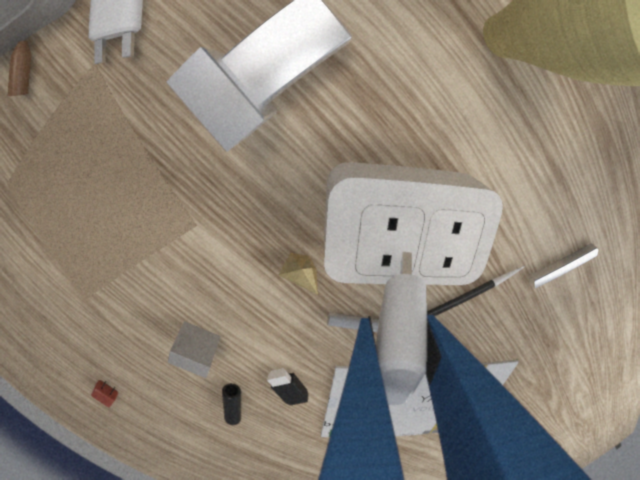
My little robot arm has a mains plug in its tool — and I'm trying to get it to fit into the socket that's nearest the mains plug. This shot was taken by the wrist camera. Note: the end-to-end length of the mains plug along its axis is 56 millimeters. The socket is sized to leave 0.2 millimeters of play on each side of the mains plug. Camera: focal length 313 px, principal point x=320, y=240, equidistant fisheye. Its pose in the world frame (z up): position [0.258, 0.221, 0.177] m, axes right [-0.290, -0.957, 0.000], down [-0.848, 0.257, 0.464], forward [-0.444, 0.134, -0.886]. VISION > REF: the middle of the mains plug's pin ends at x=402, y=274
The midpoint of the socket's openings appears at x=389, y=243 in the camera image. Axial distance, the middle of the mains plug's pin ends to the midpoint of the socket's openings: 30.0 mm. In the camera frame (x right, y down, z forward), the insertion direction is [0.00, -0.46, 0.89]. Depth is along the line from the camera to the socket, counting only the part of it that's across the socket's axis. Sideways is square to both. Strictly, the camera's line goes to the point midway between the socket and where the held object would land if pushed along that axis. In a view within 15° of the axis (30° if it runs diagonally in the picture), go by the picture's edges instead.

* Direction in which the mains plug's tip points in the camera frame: [0.21, -0.64, 0.74]
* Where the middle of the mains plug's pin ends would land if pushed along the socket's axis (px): x=389, y=242
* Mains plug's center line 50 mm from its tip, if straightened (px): x=433, y=357
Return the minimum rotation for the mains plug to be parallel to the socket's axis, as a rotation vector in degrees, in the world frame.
[15, 9, 0]
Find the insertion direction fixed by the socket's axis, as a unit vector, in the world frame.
[0.00, 0.00, -1.00]
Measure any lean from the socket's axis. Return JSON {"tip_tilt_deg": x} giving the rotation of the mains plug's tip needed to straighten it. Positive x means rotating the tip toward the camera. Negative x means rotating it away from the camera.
{"tip_tilt_deg": -6.6}
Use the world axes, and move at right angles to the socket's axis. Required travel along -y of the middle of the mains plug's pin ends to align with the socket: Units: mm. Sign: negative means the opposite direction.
0
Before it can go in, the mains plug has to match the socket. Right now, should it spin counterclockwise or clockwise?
clockwise
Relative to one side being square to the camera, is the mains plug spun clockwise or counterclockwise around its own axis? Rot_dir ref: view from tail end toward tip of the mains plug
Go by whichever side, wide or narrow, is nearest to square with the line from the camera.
Clockwise
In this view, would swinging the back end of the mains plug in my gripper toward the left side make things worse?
Yes
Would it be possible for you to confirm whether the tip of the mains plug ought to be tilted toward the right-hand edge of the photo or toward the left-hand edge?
It ought to be tilted toward the left-hand edge.
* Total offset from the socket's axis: 0 mm
